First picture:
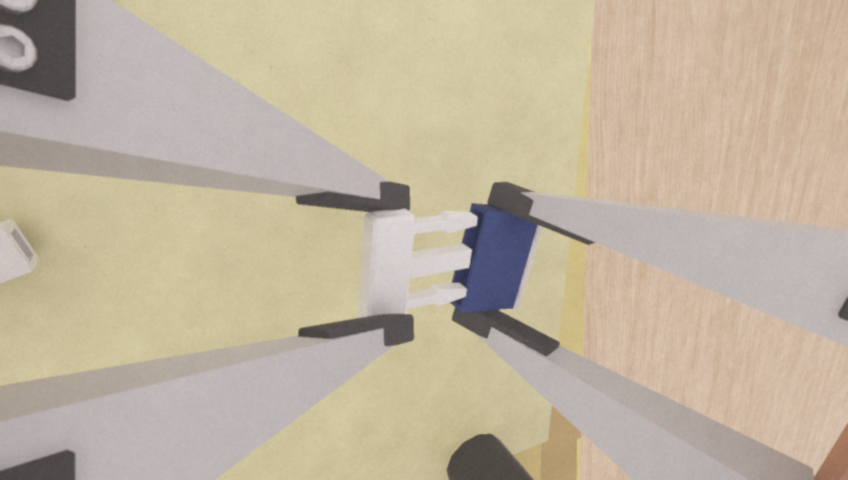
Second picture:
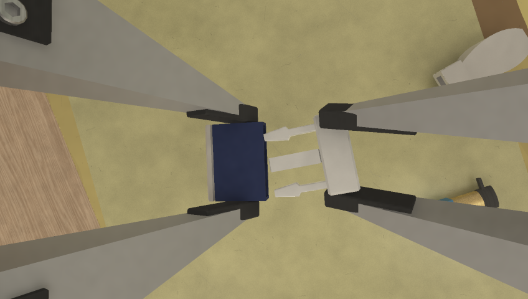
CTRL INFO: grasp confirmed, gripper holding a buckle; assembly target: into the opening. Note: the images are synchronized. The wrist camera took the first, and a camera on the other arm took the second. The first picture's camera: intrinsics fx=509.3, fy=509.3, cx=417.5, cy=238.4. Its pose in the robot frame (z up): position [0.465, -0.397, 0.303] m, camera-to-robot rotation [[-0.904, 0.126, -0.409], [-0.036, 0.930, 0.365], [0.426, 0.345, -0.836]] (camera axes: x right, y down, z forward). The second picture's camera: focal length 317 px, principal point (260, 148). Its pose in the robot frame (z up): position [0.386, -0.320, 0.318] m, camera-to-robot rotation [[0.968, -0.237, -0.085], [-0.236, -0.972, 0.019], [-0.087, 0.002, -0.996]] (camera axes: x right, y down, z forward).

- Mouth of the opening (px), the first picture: (466, 258)
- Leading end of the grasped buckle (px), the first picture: (466, 255)
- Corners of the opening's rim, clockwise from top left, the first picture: (472, 208), (484, 213), (460, 306), (449, 298)
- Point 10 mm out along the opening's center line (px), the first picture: (444, 257)
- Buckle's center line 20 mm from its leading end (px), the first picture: (418, 263)
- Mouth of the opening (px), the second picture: (265, 160)
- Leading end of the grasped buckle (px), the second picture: (270, 165)
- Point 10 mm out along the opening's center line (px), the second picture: (285, 160)
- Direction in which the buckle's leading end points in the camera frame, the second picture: [-0.96, 0.20, 0.19]
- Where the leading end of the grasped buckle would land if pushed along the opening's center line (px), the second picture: (265, 165)
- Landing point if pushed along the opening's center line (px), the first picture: (472, 255)

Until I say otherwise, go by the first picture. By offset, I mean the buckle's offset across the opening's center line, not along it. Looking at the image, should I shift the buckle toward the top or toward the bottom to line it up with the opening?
Shift it toward the bottom of the image.

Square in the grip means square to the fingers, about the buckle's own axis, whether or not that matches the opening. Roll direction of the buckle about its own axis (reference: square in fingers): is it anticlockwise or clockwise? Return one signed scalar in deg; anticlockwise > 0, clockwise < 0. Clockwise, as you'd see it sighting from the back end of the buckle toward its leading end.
-25.4

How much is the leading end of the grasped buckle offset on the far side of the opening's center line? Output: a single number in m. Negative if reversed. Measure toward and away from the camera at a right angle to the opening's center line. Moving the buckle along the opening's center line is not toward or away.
-0.0033

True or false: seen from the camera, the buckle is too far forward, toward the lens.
True

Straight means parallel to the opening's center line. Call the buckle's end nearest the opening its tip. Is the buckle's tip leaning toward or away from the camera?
It's leaning toward the camera.

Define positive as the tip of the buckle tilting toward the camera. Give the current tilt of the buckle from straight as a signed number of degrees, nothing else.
3.1

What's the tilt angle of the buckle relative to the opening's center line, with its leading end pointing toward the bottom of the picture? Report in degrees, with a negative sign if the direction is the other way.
-8.4

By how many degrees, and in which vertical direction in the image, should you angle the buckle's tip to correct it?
8.4° down

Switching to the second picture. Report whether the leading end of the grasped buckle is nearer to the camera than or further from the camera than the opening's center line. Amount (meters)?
0.0026 m nearer

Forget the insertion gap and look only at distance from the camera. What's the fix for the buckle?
Move it away from the camera.
